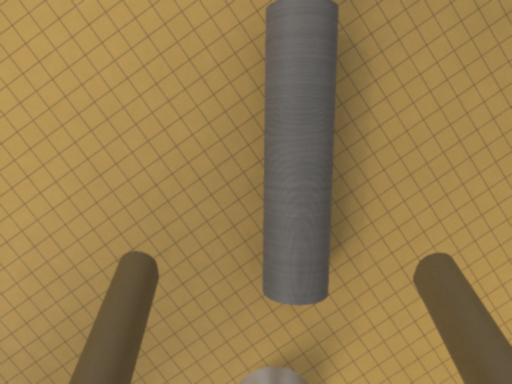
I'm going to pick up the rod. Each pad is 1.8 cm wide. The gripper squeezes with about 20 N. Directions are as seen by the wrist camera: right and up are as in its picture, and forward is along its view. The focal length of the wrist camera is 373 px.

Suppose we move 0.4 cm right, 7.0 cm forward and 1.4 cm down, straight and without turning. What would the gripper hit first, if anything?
Nothing

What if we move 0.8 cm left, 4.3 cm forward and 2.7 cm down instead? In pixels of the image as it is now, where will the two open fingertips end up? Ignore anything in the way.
[165, 309] and [360, 309]

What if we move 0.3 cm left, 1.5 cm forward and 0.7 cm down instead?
[161, 280] and [393, 281]
